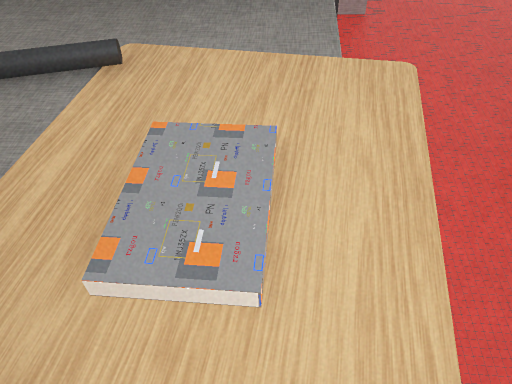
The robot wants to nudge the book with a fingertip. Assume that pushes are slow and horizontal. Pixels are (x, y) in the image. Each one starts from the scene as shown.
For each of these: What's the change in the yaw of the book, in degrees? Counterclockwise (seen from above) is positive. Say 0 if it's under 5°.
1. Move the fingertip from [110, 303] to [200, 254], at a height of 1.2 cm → 17
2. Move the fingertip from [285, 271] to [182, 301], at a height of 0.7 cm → -27
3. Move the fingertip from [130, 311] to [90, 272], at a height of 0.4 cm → -15
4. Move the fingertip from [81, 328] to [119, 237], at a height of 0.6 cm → -17
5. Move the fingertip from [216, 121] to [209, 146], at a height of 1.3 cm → 0
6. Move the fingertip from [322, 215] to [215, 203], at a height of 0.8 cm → 0
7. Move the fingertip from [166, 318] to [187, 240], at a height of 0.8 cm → 0
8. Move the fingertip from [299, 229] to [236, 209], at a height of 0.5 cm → 0
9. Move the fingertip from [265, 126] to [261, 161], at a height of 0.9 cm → -13
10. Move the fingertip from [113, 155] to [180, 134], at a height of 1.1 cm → -16
